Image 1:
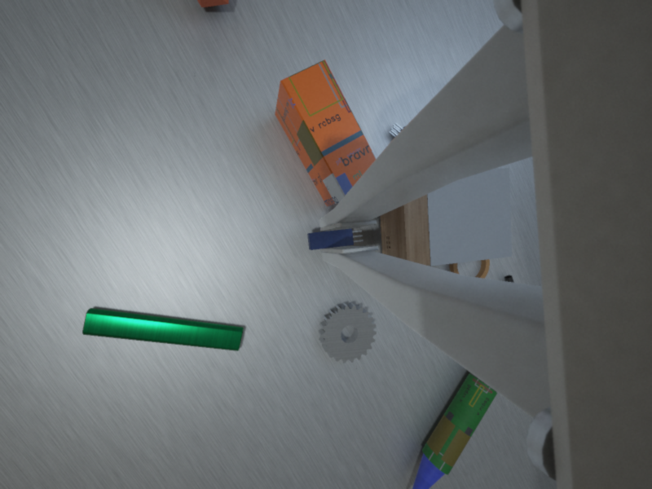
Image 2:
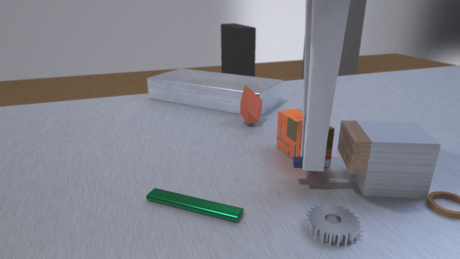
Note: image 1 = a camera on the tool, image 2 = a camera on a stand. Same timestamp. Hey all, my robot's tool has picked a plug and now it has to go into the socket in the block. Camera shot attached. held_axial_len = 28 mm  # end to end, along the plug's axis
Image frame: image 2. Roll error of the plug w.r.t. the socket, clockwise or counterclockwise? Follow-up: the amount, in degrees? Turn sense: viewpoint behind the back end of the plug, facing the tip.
Can't tell exactly from this view: probably between 21° clockwise and 10° counterclockwise. A closer look or another angle would help.

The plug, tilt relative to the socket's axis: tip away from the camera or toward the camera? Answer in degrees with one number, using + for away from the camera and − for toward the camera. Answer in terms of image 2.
1

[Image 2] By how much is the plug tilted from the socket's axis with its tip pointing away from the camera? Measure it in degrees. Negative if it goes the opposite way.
1

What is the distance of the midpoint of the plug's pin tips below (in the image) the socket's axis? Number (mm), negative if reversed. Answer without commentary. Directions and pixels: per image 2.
4.5

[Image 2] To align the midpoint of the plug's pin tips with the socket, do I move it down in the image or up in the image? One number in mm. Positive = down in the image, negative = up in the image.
-4.5

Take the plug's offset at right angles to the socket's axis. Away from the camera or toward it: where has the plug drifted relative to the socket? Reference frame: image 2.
Away from it

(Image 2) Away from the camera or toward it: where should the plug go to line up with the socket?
Toward it
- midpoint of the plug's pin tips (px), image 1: x=361, y=235
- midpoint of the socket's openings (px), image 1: x=388, y=242
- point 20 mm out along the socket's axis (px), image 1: x=351, y=245
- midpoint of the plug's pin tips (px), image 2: x=329, y=162
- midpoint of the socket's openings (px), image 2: x=347, y=157
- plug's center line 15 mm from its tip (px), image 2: x=310, y=162
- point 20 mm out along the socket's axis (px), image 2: x=320, y=156
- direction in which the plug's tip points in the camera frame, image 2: [1.00, 0.00, -0.07]
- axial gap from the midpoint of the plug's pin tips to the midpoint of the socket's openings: 11.7 mm
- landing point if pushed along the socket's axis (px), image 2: x=345, y=163
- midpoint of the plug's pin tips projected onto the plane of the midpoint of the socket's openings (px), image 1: x=381, y=234
